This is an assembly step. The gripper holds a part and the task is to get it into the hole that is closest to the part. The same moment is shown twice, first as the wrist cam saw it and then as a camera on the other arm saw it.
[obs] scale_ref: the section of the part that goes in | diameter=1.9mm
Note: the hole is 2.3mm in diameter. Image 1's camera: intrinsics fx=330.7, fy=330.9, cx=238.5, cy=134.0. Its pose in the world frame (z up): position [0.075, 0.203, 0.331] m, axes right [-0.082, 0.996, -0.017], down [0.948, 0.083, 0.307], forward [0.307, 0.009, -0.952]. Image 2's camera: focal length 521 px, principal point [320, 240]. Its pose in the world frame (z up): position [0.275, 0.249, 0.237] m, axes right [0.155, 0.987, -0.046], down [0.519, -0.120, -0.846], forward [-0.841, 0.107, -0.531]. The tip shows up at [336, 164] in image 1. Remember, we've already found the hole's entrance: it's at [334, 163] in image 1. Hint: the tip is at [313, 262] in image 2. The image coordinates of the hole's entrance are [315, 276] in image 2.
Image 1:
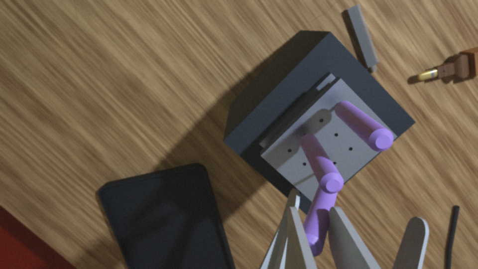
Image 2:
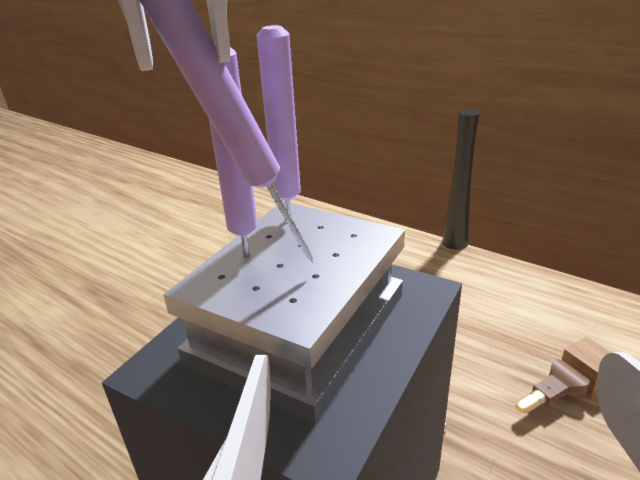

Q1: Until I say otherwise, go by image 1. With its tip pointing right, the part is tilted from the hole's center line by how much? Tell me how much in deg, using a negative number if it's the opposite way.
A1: +21.1

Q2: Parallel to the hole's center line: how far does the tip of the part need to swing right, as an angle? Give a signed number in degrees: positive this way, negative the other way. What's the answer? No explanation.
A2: -21.1

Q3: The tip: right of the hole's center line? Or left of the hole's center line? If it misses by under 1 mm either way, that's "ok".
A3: ok

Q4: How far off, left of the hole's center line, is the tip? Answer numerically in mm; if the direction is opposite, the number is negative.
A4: +0.3

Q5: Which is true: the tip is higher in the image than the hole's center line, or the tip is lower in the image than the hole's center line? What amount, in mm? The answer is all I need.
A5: 1.3 mm higher

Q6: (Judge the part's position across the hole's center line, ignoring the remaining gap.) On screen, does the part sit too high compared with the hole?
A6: Yes

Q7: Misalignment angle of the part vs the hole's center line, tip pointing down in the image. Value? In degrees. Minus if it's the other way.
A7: +0.5
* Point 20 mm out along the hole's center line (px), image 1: [343, 177]
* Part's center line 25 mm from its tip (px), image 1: [330, 180]
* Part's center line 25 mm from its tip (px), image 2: [276, 197]
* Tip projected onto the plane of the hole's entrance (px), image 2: [313, 274]
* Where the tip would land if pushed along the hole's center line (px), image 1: [334, 161]
